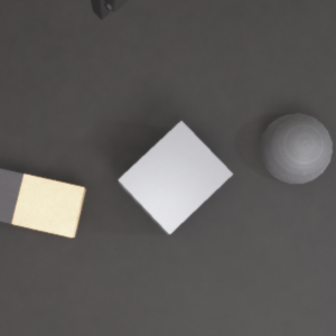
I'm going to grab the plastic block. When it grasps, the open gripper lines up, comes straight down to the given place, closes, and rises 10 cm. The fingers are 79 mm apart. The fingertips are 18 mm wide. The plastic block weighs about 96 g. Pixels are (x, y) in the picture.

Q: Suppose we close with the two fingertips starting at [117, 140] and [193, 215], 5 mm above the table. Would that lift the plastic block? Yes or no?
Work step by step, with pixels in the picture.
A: Way in: clear.
The fingers overlap it by 30 mm from their tips.
Width at the pads: 51 mm
Once gripped, the pads press on it head-on.
Weight: about 96 g
Center of mass: [174, 179], 8 mm horizontally from the middle of where it's gripped
The pads can hold that.
Answer: Yes
